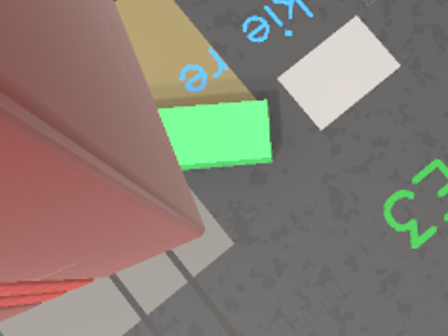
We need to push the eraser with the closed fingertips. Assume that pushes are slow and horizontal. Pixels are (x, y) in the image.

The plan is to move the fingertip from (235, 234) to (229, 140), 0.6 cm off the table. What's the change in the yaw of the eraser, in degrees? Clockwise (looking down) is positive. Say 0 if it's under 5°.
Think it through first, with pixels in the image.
In the image, it goes mostly up.
The center of mass is at (198, 137).
The push's line passes right of the center of mass.
Pushing up, right of the center of mass, turns it counterclockwise.
Answer: -21
